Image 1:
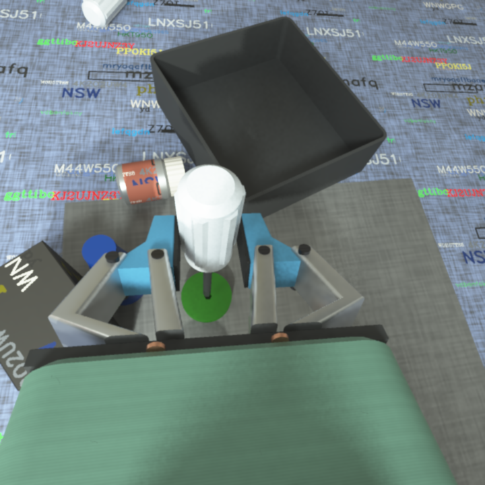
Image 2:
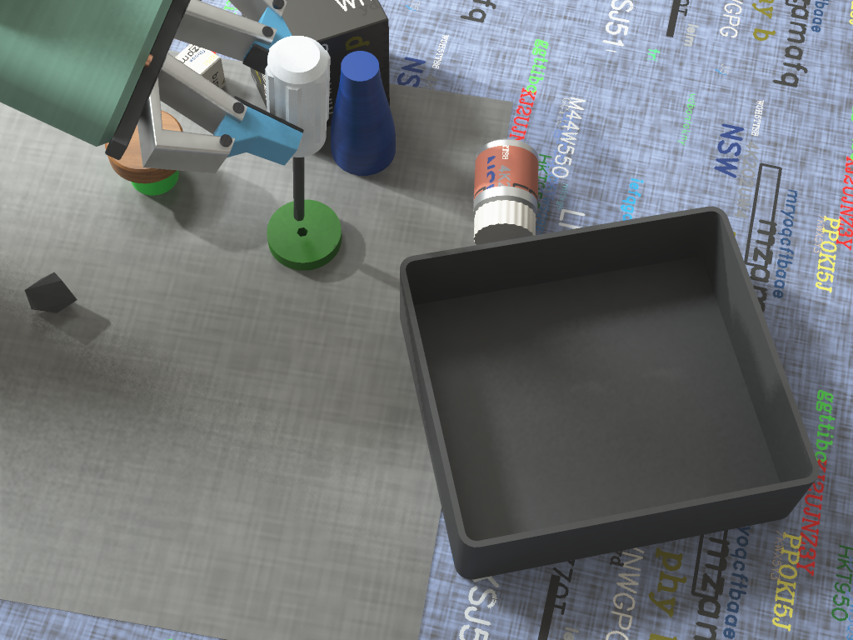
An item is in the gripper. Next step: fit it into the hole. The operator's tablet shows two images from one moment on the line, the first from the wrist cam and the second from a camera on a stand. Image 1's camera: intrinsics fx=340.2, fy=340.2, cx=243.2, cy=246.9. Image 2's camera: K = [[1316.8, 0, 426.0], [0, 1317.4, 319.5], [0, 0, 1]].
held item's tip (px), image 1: [206, 293]
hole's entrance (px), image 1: [208, 296]
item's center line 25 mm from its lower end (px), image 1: [207, 279]
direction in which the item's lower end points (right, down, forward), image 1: [-0.11, 0.44, 0.89]
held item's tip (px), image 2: [299, 217]
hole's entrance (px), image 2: [302, 232]
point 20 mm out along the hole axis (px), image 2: [299, 207]
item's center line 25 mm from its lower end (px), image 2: [298, 186]
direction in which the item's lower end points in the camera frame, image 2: [-0.08, 0.45, 0.89]
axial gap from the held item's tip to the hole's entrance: 10.5 mm
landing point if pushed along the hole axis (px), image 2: [300, 229]
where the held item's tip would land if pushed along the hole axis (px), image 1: [206, 297]
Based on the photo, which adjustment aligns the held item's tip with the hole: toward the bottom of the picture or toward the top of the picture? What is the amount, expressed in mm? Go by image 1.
up, 1.1 mm
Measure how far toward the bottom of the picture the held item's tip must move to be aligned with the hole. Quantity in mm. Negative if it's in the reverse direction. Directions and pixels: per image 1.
-1.1
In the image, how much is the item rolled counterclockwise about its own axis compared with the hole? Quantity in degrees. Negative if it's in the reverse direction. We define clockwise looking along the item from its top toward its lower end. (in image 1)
2
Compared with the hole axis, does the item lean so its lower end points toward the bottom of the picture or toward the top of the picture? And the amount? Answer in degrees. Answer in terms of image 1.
down, 4°
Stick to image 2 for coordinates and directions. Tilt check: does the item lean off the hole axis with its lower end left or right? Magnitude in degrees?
left, 3°
